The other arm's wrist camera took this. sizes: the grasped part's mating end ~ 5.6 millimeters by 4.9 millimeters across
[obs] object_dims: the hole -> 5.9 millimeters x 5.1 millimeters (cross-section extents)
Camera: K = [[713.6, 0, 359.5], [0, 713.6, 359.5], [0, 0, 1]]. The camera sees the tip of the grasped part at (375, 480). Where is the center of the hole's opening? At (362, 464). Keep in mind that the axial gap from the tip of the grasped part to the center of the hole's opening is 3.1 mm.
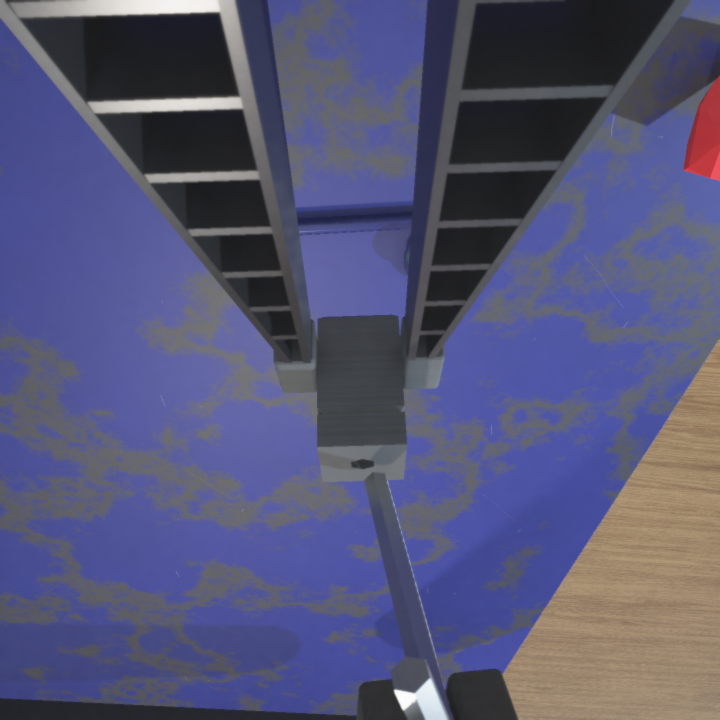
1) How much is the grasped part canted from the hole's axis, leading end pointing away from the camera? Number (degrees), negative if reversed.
28
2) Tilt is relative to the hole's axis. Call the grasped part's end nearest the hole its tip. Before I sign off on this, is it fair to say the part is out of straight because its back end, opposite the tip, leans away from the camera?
No
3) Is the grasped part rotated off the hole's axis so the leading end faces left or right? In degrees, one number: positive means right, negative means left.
-8
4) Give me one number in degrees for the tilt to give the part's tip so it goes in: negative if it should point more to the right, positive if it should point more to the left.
-8°
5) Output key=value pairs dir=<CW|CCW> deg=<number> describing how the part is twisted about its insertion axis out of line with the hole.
dir=CCW deg=13
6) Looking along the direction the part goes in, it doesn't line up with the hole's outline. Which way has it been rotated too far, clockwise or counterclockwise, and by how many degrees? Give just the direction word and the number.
counterclockwise 13
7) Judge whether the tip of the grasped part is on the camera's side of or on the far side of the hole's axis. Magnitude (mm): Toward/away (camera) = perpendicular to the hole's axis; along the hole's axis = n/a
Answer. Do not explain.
2.0 mm to the far side
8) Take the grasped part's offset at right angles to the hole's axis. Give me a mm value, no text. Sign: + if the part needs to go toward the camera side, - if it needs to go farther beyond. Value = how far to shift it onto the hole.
2.0
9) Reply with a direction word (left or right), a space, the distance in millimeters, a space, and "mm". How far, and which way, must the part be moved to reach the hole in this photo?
left 2.8 mm
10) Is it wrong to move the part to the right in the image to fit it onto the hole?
Yes
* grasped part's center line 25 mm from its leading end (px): (397, 563)
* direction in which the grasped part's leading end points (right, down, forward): [-0.15, -0.50, 0.85]
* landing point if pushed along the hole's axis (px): (375, 467)
